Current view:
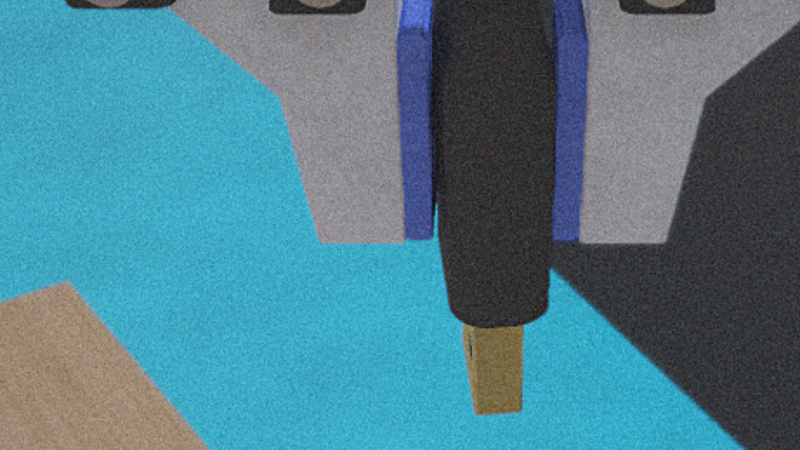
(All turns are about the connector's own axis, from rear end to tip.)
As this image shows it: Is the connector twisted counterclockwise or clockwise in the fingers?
Counterclockwise

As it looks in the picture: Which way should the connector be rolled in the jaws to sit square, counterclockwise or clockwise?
Clockwise

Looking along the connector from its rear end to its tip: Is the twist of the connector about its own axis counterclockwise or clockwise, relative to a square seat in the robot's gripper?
Counterclockwise
